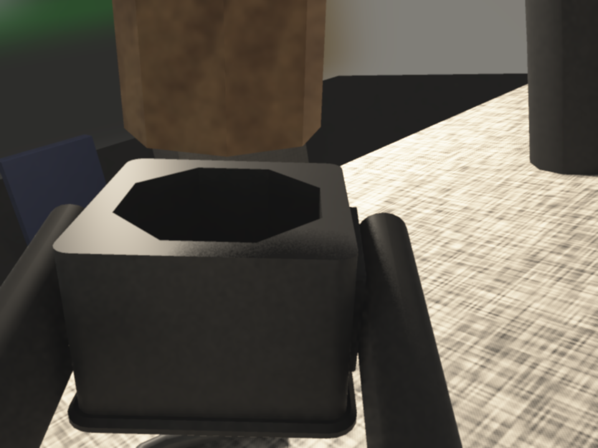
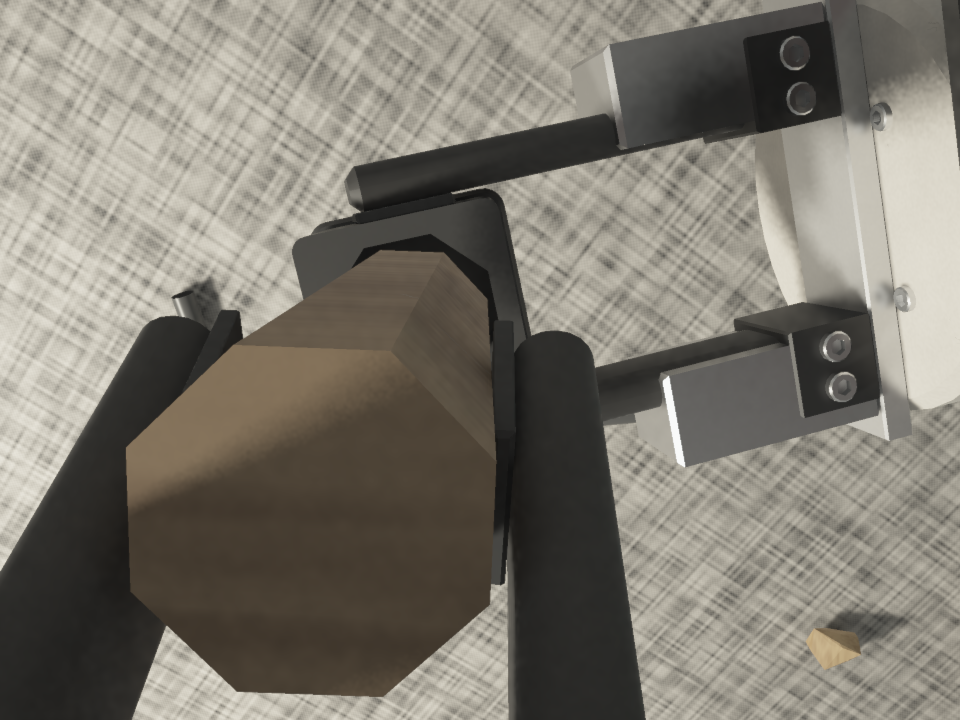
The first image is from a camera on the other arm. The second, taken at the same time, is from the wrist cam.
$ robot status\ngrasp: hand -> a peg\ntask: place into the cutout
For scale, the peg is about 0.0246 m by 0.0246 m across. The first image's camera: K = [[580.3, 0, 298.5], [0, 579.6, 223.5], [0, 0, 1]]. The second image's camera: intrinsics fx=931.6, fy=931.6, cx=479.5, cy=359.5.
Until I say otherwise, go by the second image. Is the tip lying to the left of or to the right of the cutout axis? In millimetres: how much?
0 mm
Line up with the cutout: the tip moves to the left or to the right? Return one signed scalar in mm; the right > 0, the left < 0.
0
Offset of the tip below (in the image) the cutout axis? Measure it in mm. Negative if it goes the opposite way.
-1
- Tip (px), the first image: x=224, y=127
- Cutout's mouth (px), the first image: x=222, y=199
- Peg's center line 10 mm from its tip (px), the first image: x=222, y=51
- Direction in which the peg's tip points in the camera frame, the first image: [-0.03, 0.91, 0.41]
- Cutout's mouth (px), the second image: x=415, y=320
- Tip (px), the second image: x=410, y=327
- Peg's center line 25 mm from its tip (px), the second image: x=396, y=354
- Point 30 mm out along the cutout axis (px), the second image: x=400, y=351
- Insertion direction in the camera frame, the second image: [0.00, -0.19, 0.98]
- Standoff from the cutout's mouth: 11 mm
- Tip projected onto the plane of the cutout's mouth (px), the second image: x=415, y=317
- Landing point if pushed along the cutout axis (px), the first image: x=226, y=199
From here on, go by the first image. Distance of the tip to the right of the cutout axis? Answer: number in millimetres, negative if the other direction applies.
+1
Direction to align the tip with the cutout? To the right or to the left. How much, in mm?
1 mm left
